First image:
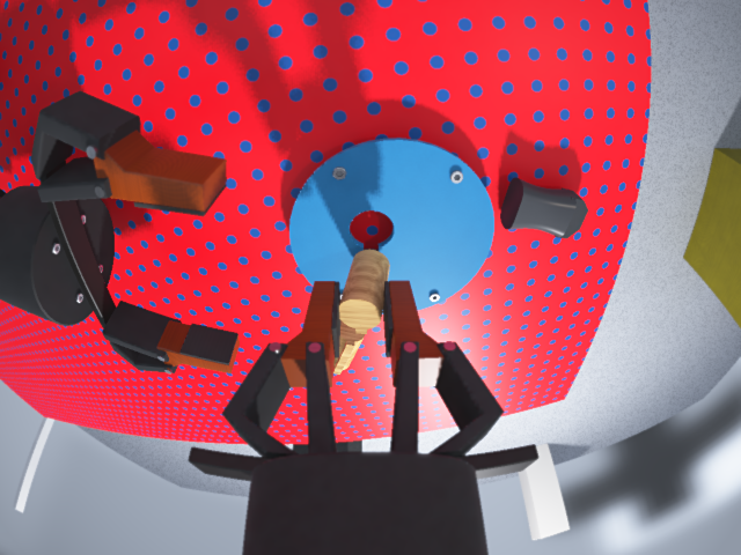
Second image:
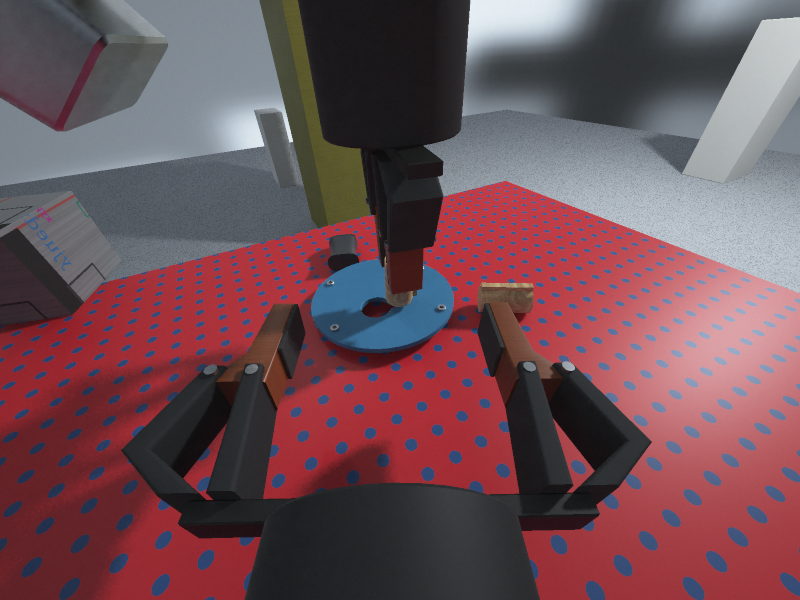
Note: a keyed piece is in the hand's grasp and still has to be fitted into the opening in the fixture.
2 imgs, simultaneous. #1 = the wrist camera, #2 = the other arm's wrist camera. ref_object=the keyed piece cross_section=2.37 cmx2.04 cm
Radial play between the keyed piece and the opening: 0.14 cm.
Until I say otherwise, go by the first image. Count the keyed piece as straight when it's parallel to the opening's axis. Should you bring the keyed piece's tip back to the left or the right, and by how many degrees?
The left, 10°
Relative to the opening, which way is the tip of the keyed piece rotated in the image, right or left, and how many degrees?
Right, 10 degrees
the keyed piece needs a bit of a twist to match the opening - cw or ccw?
cw
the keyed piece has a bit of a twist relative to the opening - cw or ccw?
ccw
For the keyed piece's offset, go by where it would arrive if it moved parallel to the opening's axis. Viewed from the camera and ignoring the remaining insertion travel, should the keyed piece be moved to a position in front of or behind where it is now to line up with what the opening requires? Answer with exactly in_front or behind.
in_front
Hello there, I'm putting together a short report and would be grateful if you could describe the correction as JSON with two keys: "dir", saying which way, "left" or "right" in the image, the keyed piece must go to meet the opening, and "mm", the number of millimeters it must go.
{"dir": "right", "mm": 1}
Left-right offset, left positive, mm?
1 mm
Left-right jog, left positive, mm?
-1 mm
